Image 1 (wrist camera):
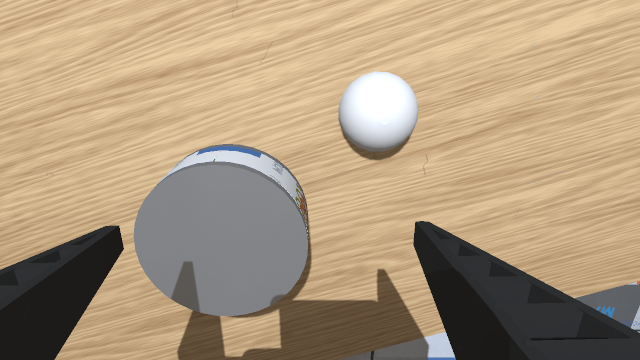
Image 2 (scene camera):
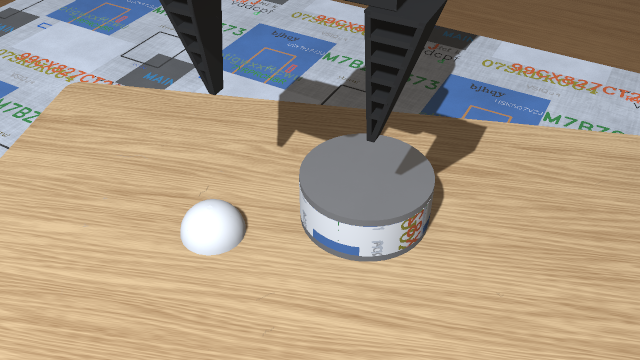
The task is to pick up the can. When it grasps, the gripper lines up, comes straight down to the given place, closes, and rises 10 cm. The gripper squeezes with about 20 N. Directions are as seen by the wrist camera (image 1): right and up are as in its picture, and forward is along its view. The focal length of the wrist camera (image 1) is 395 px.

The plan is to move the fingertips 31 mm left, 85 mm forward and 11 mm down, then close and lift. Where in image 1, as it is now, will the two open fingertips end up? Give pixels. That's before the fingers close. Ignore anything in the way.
(143, 233) and (318, 231)

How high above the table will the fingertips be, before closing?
18 mm

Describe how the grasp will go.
It's held firmly, and lifts cleanly.

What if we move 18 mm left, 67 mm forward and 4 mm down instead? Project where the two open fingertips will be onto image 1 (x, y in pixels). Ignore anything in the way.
(153, 224) and (345, 222)

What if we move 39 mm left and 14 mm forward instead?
(31, 231) and (295, 227)
